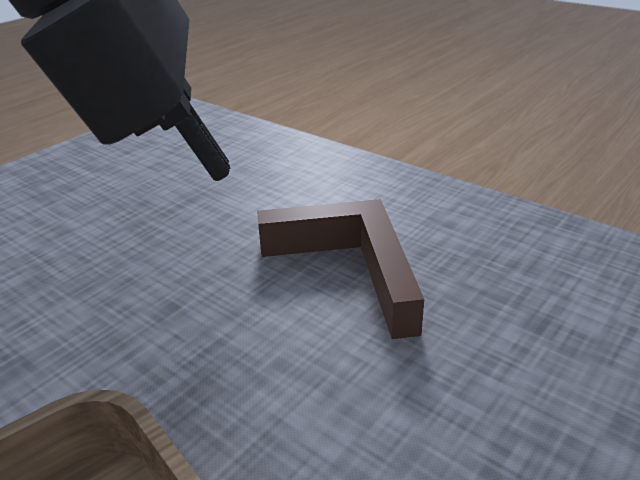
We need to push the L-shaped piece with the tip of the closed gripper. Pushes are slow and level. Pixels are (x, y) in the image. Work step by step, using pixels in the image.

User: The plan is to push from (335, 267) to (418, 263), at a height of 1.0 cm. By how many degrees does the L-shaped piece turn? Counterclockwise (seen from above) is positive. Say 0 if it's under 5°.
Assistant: Center of mass: (355, 248)
Looking along the push, its line passes 1.5 cm right of the center of mass.
Pushing on the right turns it counterclockwise.
Answer: 15
